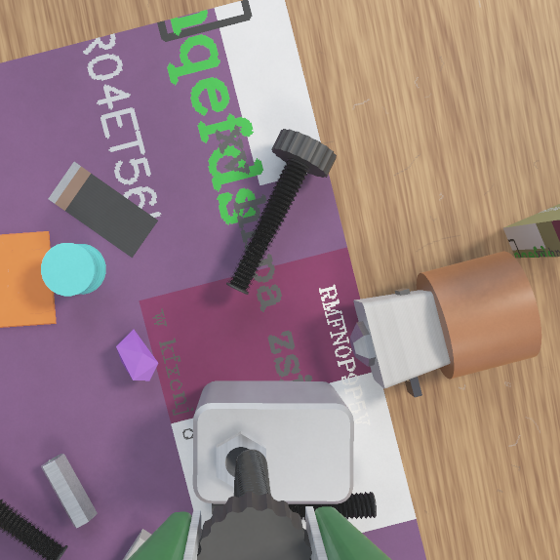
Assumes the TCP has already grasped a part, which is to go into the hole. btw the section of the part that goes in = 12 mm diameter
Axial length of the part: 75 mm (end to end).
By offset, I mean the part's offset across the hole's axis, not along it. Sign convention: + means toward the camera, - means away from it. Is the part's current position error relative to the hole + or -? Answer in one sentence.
The error is +.
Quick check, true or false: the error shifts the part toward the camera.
True
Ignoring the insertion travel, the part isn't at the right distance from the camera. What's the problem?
It's too close to the camera.
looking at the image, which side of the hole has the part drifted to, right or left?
right
